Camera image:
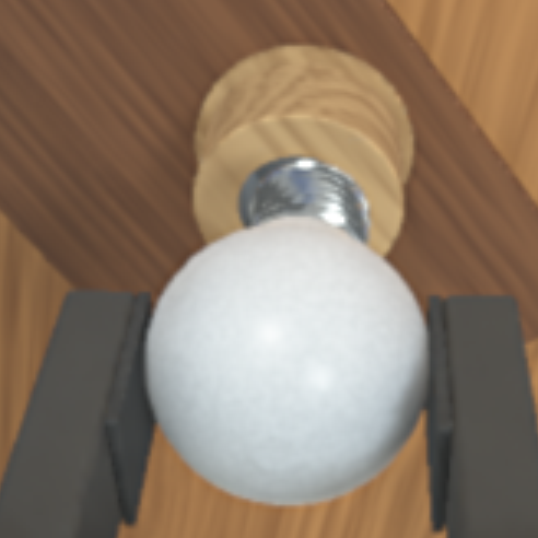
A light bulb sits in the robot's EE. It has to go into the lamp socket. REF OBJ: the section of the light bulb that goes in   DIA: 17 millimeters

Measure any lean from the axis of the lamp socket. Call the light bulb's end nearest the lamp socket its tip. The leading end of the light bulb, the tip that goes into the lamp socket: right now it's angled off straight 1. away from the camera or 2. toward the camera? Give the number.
1
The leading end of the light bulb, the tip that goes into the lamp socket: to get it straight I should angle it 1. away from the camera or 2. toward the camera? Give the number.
2
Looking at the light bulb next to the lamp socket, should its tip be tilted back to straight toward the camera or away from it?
Its tip should be tilted back toward the camera.
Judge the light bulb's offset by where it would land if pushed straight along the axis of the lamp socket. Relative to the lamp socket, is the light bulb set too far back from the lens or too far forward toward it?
Too far forward toward the lens, 9 mm.
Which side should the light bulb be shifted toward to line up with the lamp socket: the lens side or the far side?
the far side
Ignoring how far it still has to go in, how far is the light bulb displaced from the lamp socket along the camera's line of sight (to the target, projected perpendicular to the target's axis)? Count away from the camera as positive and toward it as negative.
-9 mm
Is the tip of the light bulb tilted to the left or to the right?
The tip is tilted to the right.
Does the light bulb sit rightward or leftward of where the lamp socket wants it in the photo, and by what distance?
Rightward, 2 mm
